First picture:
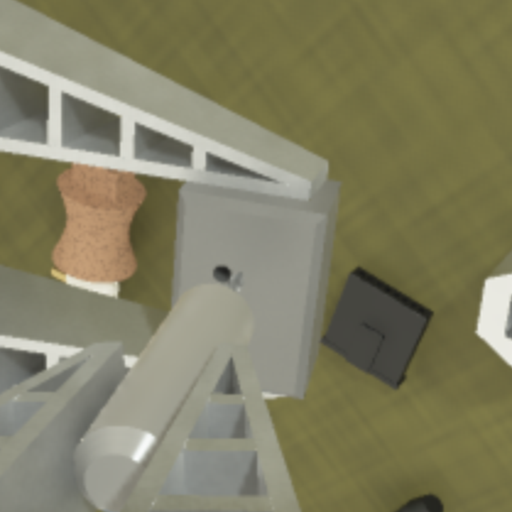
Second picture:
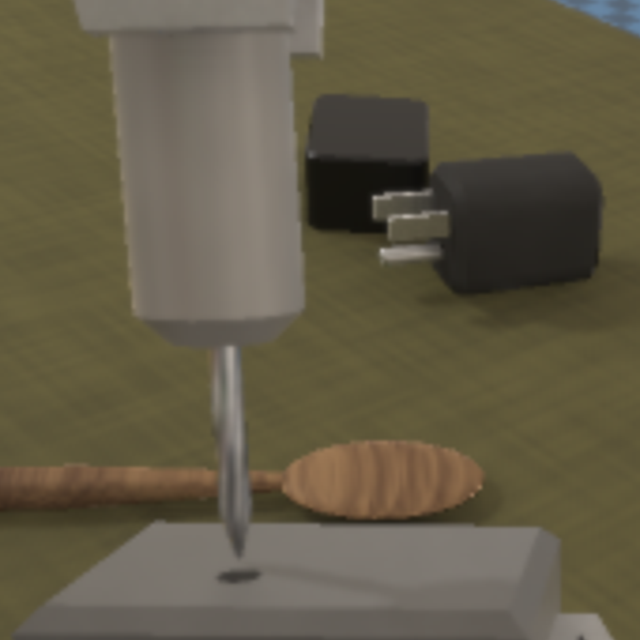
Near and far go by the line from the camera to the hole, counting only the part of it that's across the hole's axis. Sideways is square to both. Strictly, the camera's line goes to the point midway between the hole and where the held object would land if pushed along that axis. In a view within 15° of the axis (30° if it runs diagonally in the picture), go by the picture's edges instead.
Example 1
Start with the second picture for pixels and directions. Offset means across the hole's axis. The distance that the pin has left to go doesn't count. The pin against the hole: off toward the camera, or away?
away
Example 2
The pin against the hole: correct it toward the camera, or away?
toward the camera
